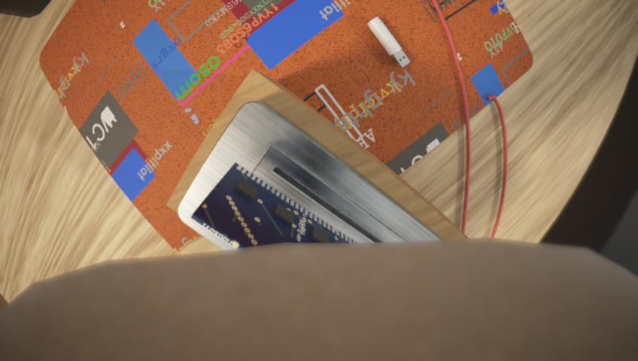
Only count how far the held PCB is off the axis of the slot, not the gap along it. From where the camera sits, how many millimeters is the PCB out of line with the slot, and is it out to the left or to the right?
11.2 mm, to the left
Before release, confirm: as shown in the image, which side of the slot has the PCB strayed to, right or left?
Left
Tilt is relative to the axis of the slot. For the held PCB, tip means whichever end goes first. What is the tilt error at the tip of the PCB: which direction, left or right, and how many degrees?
Right, 5°
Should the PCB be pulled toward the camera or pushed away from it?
pushed
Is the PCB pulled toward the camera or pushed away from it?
pulled
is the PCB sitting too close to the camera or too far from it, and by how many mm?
too close to the camera, 7.8 mm
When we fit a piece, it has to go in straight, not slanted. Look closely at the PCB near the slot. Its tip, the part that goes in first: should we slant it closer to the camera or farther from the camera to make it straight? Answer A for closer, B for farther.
B
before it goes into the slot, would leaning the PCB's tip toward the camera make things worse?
yes
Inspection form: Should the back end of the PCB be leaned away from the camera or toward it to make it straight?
The back end should be leaned 5° toward the camera.
